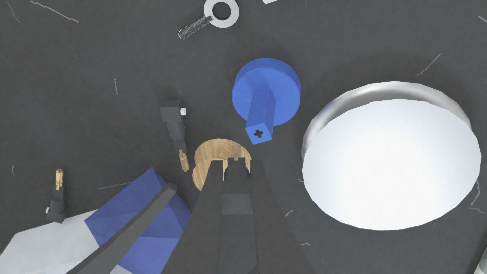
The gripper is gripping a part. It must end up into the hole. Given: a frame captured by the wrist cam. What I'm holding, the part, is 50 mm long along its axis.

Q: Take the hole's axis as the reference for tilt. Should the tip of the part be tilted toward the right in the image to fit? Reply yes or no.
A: yes
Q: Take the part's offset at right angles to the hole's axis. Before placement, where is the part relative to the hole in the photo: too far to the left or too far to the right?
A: It's too far to the left.
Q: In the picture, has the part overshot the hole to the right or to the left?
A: It has overshot to the left.
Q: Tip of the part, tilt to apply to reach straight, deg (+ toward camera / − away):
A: 15°
